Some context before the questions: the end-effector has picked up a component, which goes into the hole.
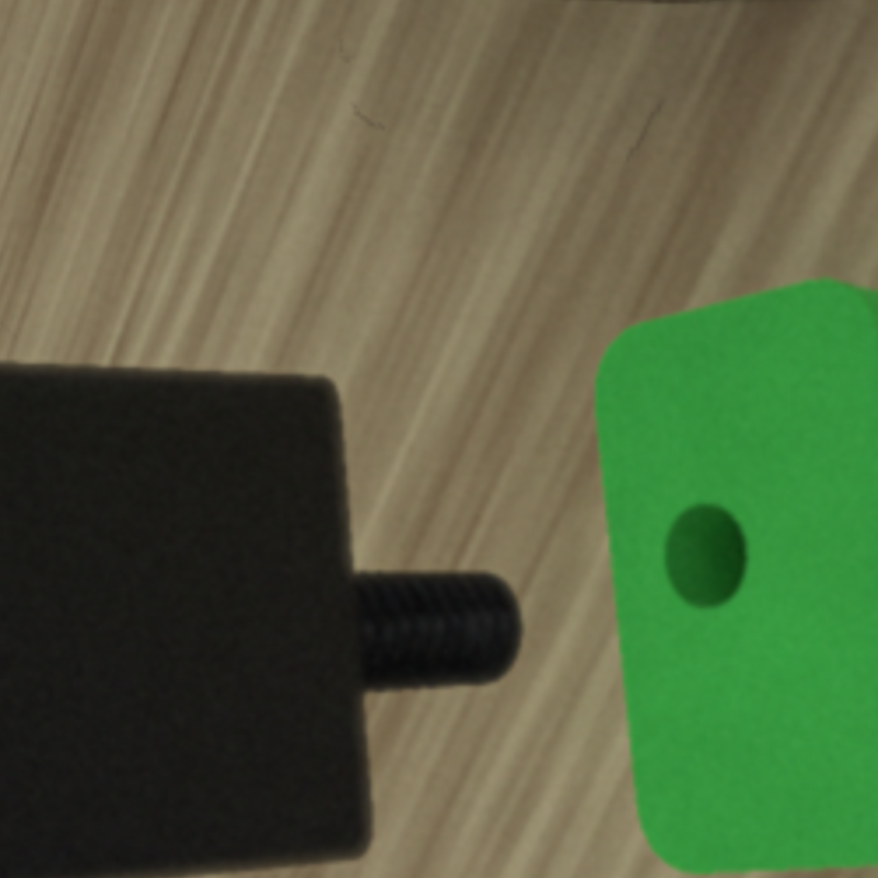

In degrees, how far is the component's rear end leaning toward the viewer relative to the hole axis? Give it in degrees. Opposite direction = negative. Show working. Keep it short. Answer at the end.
If it were straight, the component would be seen about 47° from end-on
It's seen about 51° from end-on
Its rear end leans 51 - 47 = 4° away from the viewer, so its tip points toward the viewer
Final answer: -4
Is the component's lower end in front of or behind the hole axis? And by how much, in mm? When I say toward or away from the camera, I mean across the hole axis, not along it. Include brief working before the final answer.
Tip at (487, 627), hole at (705, 556)
Gap along the axis ≈ 27.0 mm
Pushed straight in, it lands at (736, 614)
Its miss has a component of 29.4 px toward the viewer
Scale that way ≈ 9.4 px/mm
Offset = 29.4 / 9.4 = 3.1 mm
Final answer: in front, 3.1 mm
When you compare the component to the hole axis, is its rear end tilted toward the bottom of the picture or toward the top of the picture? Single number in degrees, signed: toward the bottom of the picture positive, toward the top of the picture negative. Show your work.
Tip at (487, 627)
30 mm back along its center line: (24, 643)
If it were straight, that would be at (48, 652)
The difference has a component of 8.8 px toward the top of the picture
At about 18.83 px/mm, that's 8.8 / 18.83 = 0.5 mm
Its rear end leans asin(0.5 / 30) = 1° that way, so its tip points toward the bottom of the picture
Final answer: -1
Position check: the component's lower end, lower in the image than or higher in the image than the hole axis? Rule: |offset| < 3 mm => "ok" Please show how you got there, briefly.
Tip at (487, 627), hole at (705, 556)
Gap along the axis ≈ 27.0 mm
Pushed straight in, it lands at (736, 614)
Its miss has a component of 59.0 px toward the bottom of the picture
Scale that way ≈ 11.89 px/mm
Offset = 59.0 / 11.89 = 5.0 mm
Final answer: lower
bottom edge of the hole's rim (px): (707, 609)
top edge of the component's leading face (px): (486, 572)
